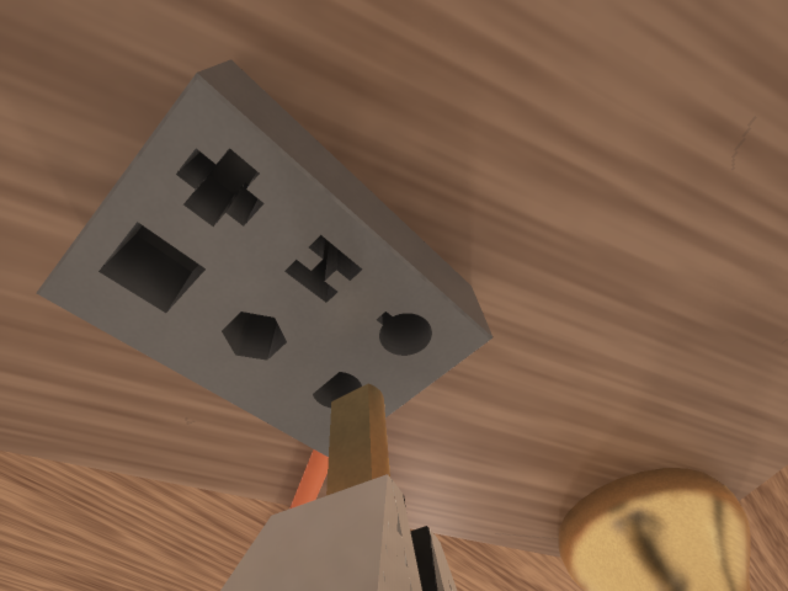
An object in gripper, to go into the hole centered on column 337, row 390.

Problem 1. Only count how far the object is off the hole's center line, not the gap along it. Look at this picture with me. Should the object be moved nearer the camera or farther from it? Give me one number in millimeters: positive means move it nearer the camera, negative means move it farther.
-7.3 mm

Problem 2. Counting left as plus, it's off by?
-3.9 mm

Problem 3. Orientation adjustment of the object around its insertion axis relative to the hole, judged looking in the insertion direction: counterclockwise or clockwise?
counterclockwise
